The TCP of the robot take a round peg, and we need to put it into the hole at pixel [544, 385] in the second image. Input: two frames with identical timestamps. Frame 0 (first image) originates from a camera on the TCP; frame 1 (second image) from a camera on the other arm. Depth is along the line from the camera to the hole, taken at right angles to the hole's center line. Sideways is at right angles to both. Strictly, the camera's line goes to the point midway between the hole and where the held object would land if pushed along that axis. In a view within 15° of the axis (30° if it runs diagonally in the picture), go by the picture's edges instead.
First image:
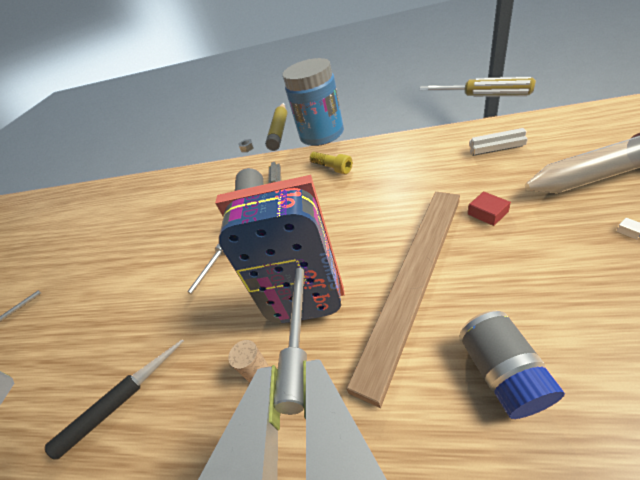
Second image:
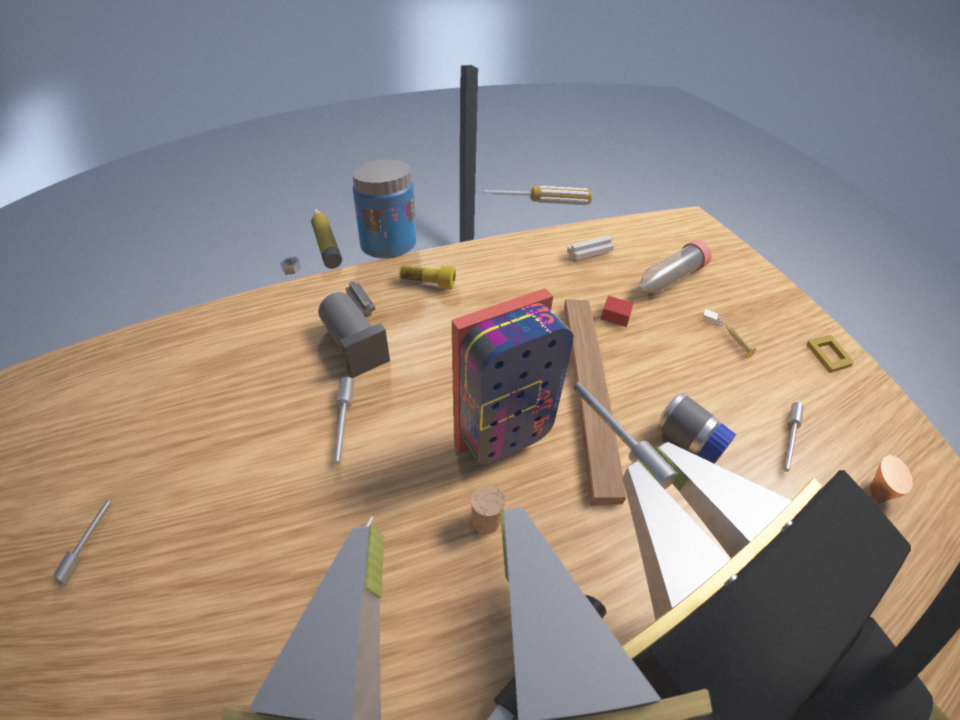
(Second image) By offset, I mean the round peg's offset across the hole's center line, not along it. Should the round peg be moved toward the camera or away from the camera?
away from the camera

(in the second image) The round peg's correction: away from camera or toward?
Away from the camera.

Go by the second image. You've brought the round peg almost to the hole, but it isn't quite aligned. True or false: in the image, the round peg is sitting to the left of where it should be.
False

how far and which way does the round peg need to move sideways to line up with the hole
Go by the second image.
11.4 mm left

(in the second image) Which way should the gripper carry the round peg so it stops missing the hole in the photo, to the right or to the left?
It should carry it to the left.

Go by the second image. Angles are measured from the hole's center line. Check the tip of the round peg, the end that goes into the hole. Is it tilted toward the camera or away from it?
Away from it

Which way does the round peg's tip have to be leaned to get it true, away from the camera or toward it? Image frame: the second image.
Toward

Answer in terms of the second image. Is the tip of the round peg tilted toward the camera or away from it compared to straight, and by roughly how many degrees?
Away from the camera, 6°
